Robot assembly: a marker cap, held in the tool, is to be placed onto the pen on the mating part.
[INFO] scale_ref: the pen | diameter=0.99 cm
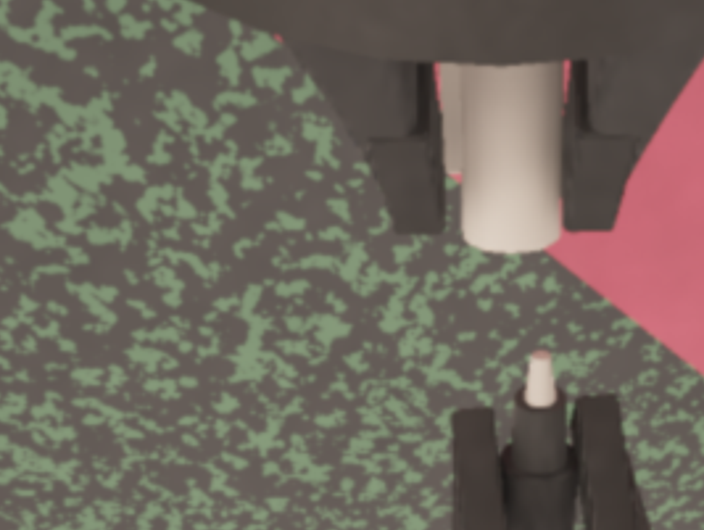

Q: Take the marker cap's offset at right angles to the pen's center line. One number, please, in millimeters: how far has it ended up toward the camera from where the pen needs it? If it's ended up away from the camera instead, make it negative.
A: -2 mm
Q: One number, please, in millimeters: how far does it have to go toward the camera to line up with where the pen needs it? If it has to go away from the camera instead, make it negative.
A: +2 mm
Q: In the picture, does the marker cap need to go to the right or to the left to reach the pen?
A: It needs to go to the right.
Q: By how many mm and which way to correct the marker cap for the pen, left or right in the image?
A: 5 mm right
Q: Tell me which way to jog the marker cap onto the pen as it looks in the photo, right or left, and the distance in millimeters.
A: Right, 5 millimeters
